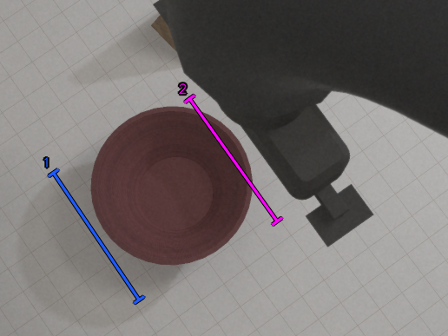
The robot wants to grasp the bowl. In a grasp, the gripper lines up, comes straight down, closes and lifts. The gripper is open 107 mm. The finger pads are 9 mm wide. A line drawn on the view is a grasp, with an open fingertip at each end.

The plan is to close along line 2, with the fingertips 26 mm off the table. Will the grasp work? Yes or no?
No
